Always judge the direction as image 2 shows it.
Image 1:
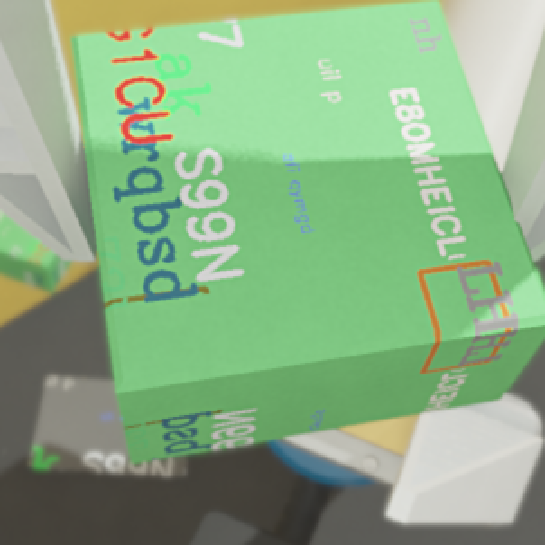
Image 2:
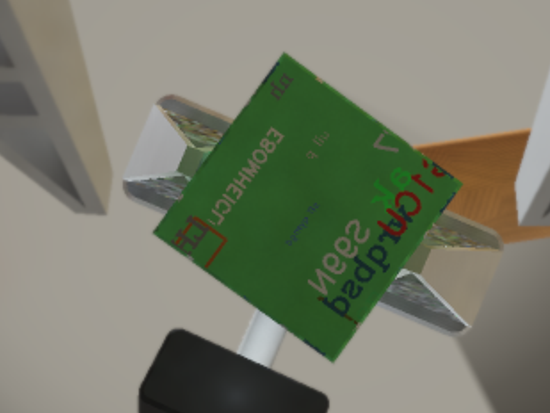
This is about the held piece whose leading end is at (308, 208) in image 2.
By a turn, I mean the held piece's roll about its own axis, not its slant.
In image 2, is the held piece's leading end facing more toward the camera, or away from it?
toward

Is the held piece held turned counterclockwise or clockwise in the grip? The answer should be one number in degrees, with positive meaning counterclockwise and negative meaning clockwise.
-13
